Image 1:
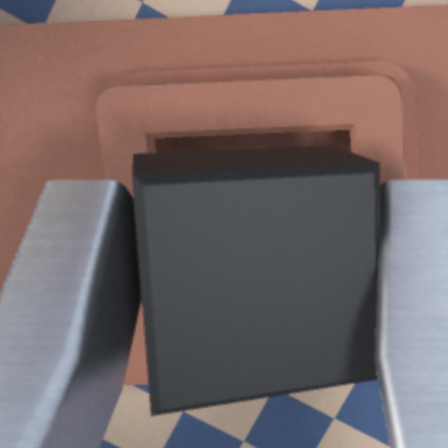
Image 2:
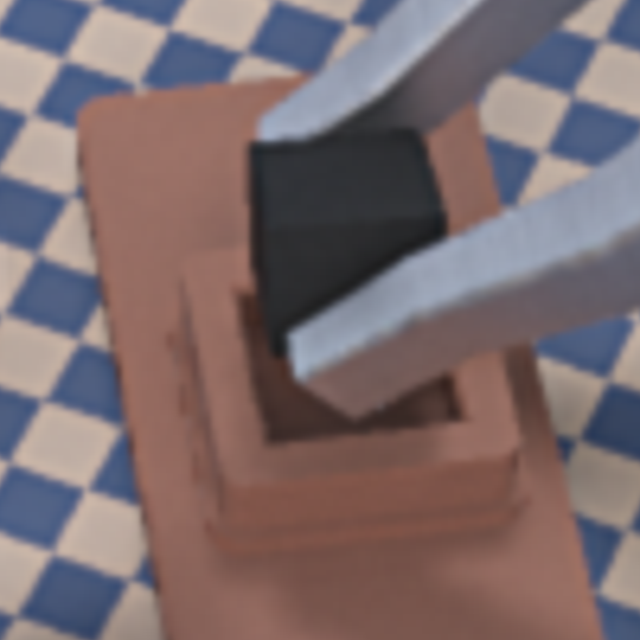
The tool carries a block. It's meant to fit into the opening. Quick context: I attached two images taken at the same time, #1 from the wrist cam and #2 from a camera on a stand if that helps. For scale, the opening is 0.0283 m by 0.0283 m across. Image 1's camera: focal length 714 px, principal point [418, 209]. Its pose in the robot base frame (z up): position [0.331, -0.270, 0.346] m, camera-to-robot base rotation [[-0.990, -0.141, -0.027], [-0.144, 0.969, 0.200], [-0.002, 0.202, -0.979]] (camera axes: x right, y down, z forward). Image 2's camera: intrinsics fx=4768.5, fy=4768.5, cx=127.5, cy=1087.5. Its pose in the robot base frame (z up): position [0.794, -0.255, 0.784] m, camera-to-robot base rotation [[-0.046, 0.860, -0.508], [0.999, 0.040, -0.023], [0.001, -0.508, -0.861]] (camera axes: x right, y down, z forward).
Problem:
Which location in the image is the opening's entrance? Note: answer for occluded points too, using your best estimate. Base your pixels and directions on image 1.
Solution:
[259, 230]
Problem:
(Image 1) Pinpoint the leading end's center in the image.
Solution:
[242, 243]
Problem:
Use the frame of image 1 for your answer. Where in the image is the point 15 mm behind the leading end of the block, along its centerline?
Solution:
[260, 272]
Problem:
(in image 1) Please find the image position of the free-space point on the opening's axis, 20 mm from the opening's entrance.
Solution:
[222, 269]
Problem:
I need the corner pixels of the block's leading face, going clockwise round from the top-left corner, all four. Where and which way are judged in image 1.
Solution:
[142, 160], [325, 152], [330, 316], [155, 337]
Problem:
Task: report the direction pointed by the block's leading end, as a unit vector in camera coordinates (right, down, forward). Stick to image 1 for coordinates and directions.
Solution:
[-0.36, -0.18, 0.92]
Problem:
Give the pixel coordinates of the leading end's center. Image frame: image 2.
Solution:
[348, 309]
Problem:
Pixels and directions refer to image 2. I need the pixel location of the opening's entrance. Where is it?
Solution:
[349, 352]
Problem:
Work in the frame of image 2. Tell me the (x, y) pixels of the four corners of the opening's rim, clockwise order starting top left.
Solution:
[237, 288], [428, 267], [463, 418], [268, 440]
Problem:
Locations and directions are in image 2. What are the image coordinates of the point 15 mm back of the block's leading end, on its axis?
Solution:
[346, 215]
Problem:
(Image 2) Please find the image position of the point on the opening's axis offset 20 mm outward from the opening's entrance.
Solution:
[355, 261]
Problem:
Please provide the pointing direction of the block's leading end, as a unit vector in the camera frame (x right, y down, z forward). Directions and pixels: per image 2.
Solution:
[0.05, 0.78, 0.62]
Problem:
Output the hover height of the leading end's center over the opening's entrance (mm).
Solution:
9.7
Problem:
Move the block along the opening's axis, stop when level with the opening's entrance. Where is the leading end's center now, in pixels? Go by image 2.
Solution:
[345, 353]
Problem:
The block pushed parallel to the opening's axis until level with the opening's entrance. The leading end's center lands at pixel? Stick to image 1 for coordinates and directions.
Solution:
[258, 226]
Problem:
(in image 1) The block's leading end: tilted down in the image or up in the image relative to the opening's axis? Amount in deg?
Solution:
1° down
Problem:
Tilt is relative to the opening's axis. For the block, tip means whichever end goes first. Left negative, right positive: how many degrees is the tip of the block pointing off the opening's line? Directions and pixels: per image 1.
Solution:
-21°
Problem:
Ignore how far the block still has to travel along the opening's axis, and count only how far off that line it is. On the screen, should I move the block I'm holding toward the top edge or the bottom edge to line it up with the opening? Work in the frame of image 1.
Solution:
bottom
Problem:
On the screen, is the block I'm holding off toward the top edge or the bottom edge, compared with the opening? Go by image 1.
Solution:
top
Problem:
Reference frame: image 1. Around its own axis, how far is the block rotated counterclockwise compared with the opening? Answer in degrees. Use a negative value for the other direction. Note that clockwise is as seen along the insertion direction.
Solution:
-3
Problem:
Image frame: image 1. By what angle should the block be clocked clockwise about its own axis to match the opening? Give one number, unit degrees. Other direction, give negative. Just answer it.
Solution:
-3
